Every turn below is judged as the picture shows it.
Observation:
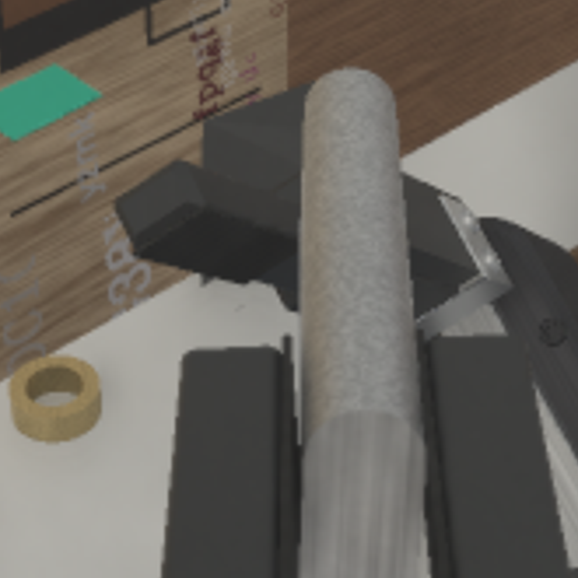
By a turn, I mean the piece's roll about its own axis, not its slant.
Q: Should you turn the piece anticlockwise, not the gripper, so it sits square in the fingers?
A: yes
